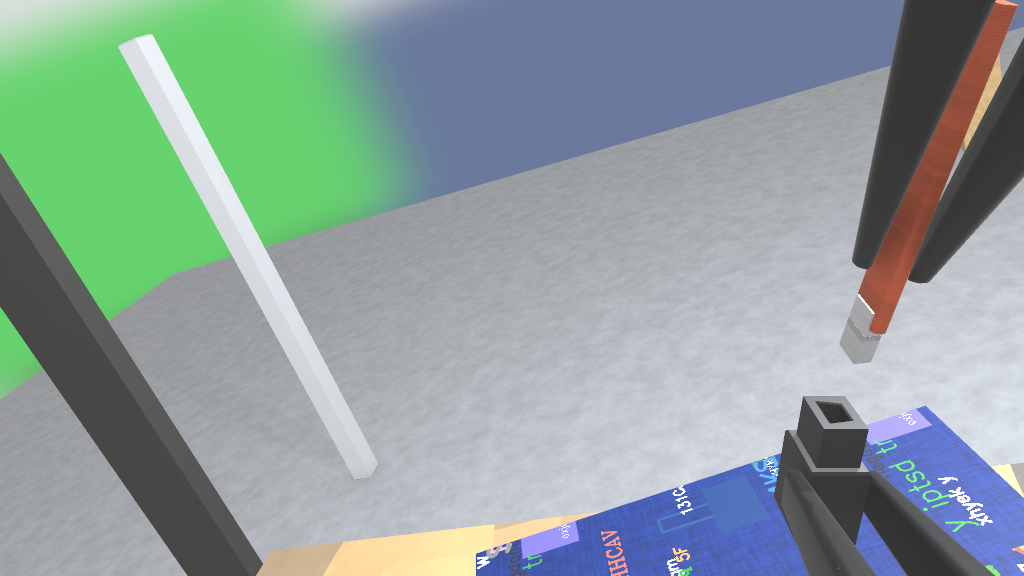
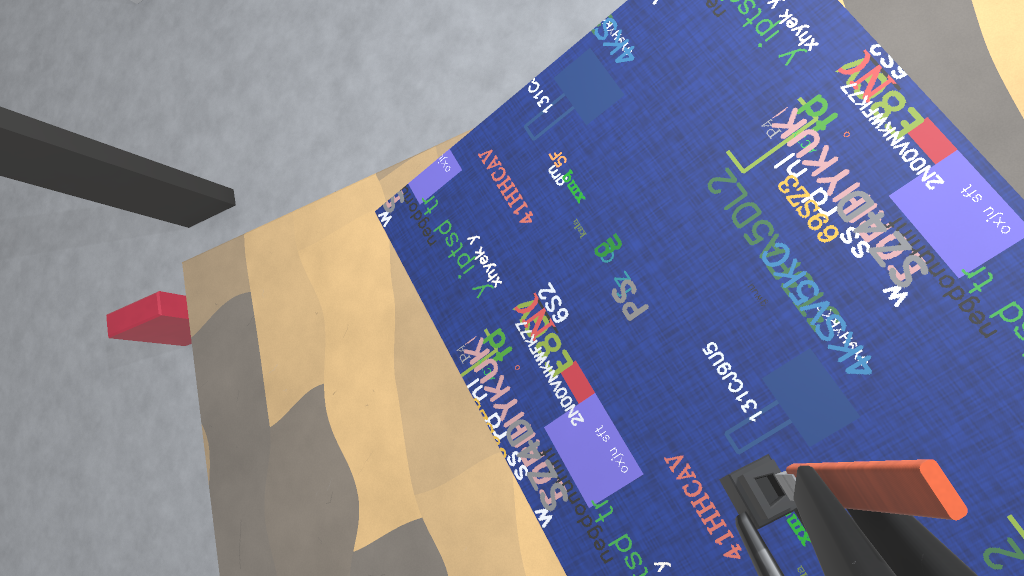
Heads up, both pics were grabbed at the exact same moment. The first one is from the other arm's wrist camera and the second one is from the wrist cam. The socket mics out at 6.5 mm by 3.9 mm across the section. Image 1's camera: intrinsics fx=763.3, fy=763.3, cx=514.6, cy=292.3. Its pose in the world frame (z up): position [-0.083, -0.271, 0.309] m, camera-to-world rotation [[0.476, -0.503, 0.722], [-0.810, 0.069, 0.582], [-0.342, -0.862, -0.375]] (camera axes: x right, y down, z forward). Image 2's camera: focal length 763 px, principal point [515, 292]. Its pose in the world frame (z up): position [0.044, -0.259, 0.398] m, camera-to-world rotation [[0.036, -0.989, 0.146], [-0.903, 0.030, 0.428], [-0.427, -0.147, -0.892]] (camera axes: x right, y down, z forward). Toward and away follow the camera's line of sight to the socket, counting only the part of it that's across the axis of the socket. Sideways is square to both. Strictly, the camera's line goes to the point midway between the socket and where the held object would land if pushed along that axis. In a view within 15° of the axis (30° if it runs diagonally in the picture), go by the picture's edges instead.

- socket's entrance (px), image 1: [834, 411]
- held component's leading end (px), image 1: [855, 354]
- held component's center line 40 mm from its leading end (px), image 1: [944, 122]
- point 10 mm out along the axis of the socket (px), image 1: [845, 361]
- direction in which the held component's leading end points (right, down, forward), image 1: [-0.08, 0.85, 0.52]
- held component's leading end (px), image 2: [788, 483]
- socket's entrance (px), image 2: [770, 488]
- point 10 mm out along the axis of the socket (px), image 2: [780, 485]
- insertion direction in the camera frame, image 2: [0.12, 0.31, 0.94]
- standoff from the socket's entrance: 11.5 mm
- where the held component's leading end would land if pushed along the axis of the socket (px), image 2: [777, 487]
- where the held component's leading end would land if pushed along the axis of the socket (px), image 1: [843, 412]
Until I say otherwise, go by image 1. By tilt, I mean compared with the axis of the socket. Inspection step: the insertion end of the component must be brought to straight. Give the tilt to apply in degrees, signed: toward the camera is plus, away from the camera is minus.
4.6°
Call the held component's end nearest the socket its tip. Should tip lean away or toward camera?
toward
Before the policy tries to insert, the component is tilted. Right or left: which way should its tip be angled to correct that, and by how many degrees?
Right, 7.3 degrees
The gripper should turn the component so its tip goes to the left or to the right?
So the tip goes to the right.
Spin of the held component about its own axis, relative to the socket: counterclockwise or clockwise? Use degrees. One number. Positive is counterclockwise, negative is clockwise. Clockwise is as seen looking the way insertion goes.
3.3
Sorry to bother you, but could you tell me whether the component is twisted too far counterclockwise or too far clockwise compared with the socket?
Counterclockwise
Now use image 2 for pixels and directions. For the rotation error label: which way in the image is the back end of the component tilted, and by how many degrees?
Right, 7.2°
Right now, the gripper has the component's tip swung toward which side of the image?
Left
